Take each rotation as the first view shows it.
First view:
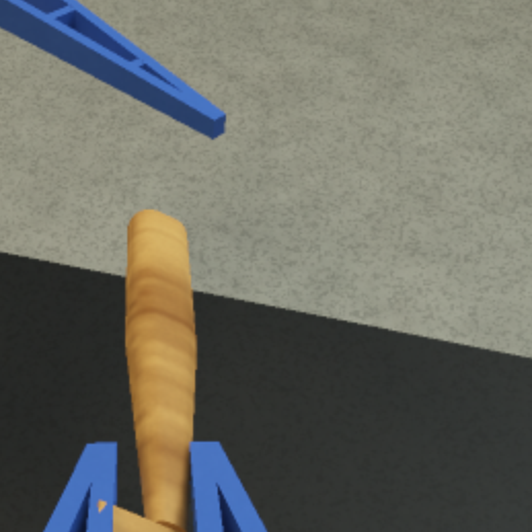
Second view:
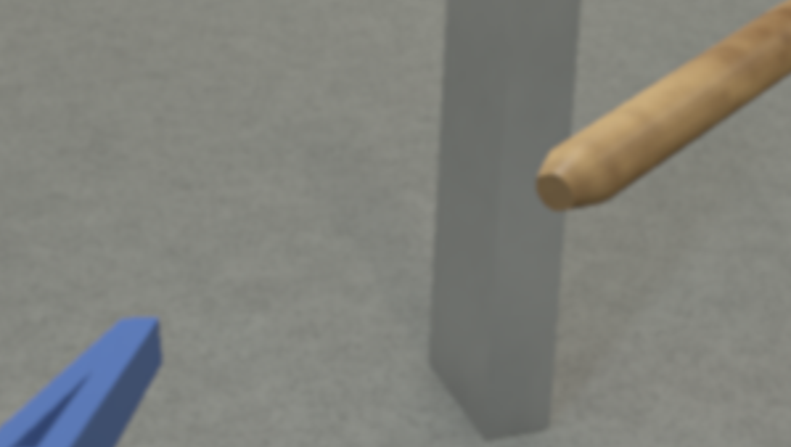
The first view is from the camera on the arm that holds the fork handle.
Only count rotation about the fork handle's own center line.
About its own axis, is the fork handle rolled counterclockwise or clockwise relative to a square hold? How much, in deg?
27° clockwise

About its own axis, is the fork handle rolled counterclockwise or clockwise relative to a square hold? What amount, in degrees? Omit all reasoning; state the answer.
27° clockwise
